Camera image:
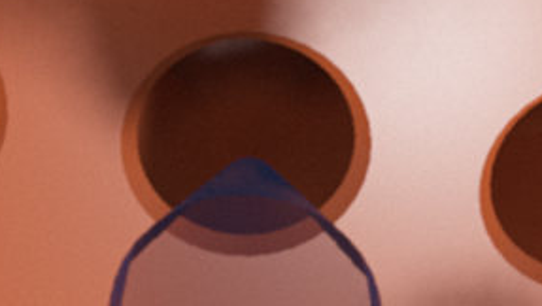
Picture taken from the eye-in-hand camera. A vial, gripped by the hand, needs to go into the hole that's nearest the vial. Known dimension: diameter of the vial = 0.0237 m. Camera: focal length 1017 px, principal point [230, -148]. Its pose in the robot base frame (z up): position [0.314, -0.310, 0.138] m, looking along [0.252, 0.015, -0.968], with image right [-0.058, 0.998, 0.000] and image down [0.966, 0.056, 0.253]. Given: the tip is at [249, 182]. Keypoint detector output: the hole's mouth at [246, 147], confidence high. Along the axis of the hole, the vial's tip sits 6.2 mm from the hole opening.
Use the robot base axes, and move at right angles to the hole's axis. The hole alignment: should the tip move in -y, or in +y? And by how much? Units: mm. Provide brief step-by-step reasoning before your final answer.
Move right ≈ -0.3 mm, along [-0.09, 1.00, 0.00]
Move away from the camera ≈ -0.5 mm, along [1.00, 0.09, 0.00]
y: -0.3 × 1.0 + -0.5 × 0.09 = -0.3 mm
Final answer: -y, 0.3 mm
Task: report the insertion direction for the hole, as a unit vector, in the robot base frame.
[0.00, 0.00, -1.00]
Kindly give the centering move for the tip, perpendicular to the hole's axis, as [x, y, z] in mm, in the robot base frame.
[-0.5, -0.3, 0.0]
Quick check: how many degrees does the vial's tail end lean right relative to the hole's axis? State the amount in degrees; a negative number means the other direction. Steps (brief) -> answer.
Tip at [249, 182]
10 mm back along its center line: [247, 238]
If it were straight, that would be at [251, 240]
The difference has a component of 3.6 px left
At about 10.28 px/mm, that's 3.6 / 10.28 = 0.4 mm
Its tail end leans asin(0.4 / 10) = 2° that way, so its tip points right
Final answer: -2
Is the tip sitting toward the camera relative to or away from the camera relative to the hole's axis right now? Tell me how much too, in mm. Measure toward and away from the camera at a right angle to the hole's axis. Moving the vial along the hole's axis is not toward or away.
away, 0.5 mm
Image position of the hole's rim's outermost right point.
[357, 144]
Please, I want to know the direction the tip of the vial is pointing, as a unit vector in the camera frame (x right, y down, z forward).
[0.04, -0.23, 0.97]
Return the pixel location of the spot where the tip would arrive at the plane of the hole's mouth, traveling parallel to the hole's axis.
[248, 151]
